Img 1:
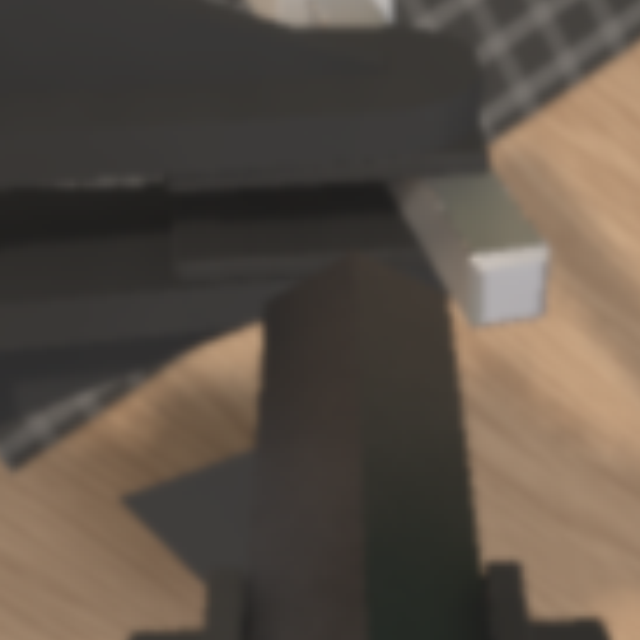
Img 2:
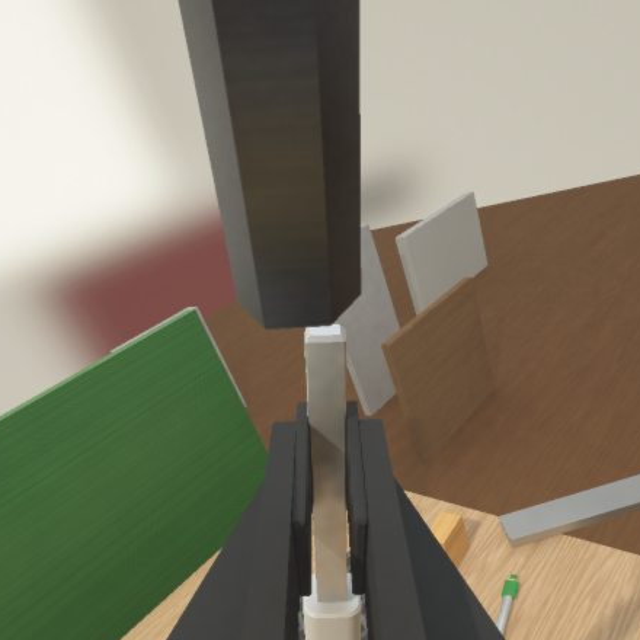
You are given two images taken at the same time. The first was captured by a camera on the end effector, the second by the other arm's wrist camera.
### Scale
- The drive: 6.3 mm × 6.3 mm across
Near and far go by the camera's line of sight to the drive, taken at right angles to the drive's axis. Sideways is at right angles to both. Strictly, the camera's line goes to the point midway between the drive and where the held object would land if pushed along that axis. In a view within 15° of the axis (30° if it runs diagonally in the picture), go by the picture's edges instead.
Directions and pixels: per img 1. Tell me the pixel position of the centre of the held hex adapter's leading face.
[358, 345]

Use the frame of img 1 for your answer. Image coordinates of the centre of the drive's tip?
[511, 292]

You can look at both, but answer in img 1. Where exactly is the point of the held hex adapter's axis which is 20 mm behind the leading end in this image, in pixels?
[362, 508]

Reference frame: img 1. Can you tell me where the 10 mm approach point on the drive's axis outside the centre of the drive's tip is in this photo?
[554, 359]

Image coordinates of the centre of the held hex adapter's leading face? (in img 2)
[299, 300]

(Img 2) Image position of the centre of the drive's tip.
[325, 329]

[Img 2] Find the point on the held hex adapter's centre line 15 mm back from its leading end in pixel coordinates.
[285, 164]

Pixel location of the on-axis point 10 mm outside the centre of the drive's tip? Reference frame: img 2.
[323, 262]

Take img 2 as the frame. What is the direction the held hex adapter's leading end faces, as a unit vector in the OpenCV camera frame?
[0.05, 0.71, 0.70]

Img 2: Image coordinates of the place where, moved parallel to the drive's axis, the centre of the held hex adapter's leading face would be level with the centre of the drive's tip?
[302, 368]

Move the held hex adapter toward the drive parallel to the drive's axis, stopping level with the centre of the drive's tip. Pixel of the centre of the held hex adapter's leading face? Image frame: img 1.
[329, 284]

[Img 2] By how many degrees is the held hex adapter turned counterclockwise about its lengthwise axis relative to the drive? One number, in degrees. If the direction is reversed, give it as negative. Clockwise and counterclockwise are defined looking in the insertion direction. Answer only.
0

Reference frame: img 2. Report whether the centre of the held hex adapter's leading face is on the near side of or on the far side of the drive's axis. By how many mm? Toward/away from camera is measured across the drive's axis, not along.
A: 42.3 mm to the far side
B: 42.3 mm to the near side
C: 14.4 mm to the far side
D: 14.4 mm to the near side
D

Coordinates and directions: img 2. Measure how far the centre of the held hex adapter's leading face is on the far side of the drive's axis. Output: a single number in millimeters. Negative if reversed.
-14.4

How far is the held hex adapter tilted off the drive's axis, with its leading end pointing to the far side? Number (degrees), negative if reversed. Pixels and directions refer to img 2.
13

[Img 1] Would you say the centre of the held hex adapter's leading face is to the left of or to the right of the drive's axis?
left

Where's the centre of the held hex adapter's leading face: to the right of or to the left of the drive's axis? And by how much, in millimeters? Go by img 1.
11.7 mm left
